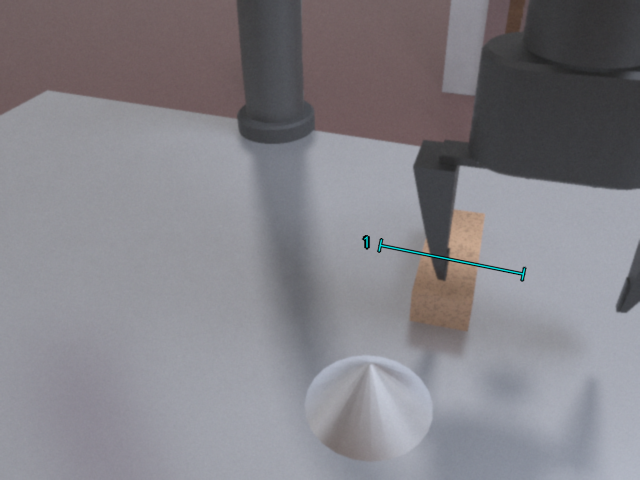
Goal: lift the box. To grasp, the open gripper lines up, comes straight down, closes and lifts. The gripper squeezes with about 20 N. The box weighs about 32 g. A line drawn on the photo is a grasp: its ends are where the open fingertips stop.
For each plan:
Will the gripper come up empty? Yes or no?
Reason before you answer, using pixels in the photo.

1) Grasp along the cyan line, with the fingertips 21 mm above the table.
Open fingertips: (380, 245) and (523, 274)
Way in: clear.
The fingers overlap it by 7 mm from their tips.
Width at the pads: 41 mm
Once gripped, the pads press on it head-on.
Weight: about 32 g
Center of mass: (449, 263), 4 mm horizontally from the middle of where it's gripped
The pads can hold that.
Answer: No
